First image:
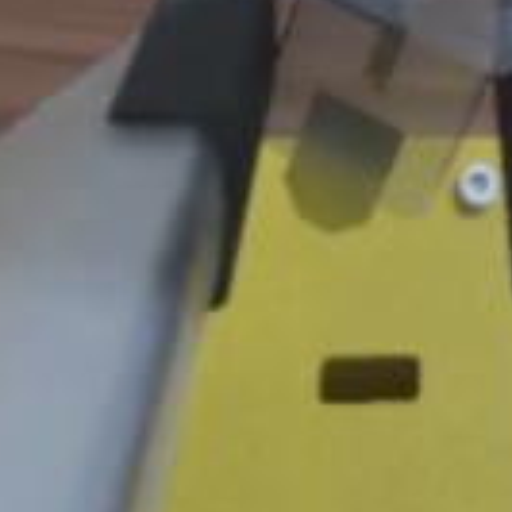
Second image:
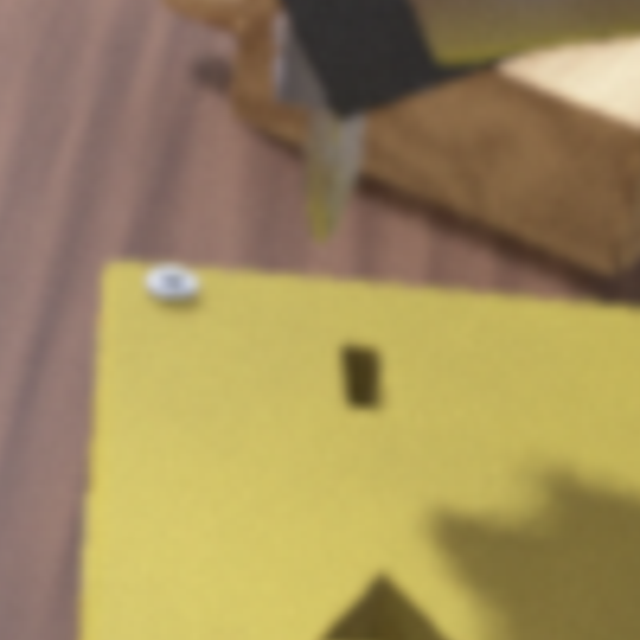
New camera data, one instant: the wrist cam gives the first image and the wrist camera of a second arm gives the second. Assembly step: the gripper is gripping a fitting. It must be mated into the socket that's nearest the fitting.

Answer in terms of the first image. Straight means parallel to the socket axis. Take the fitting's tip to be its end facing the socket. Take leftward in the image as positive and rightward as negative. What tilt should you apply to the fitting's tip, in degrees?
-12.7°
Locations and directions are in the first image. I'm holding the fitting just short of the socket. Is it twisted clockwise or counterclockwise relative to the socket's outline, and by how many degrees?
Clockwise, 19.0 degrees.
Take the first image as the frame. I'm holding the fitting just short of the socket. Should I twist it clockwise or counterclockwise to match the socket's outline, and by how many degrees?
Counterclockwise, 19.0 degrees.
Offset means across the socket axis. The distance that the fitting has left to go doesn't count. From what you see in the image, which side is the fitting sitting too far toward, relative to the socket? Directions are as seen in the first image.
The left
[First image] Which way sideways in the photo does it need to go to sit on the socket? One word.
right
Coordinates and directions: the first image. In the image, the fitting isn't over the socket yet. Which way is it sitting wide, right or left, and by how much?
Left, 5.1 mm
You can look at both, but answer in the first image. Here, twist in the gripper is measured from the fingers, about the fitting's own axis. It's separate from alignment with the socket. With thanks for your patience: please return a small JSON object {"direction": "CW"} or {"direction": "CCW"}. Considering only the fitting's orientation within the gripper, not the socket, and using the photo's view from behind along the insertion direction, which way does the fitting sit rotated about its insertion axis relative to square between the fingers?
{"direction": "CW"}
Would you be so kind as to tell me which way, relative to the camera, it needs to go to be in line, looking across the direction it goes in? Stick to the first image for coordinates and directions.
Toward the camera
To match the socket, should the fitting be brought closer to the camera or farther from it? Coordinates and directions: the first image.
Closer
